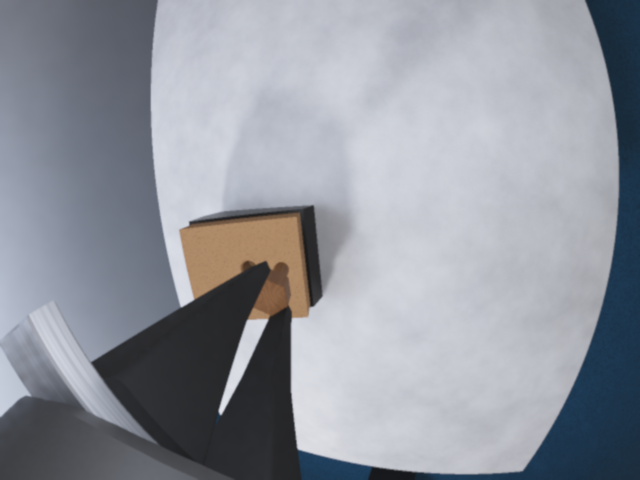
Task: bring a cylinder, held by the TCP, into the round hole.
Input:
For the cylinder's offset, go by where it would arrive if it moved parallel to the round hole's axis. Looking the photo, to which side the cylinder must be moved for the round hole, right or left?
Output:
Left
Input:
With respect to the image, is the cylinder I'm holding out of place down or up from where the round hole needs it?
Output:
up
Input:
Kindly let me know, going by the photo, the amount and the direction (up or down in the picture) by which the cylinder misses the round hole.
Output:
Up, 6.9 mm
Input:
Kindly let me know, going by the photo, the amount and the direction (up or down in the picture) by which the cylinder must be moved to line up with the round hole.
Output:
Down, 6.9 mm
